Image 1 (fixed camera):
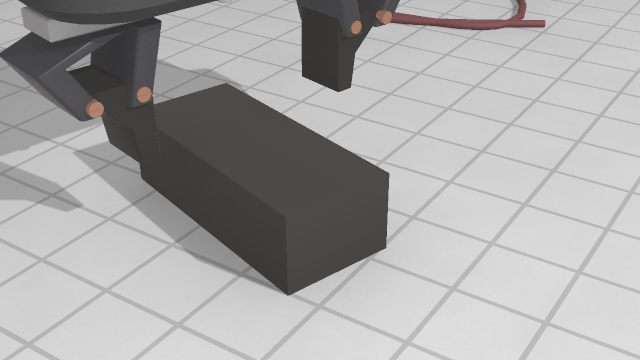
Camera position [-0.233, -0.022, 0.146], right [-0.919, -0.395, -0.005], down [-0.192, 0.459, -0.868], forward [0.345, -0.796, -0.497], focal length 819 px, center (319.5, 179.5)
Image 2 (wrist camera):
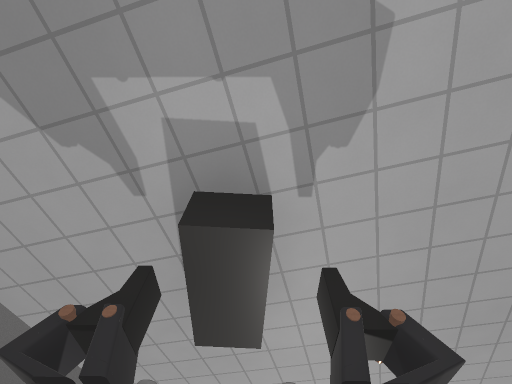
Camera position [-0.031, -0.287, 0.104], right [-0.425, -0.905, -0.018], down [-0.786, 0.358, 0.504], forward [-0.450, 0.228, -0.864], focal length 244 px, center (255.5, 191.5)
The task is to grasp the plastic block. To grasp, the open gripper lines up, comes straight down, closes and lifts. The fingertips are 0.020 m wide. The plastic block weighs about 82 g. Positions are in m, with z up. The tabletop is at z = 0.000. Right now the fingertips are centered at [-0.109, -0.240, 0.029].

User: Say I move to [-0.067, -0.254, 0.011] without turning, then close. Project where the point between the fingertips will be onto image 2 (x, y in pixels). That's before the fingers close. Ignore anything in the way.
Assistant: [225, 176]

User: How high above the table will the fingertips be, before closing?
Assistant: 0.011 m

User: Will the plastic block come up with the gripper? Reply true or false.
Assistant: false
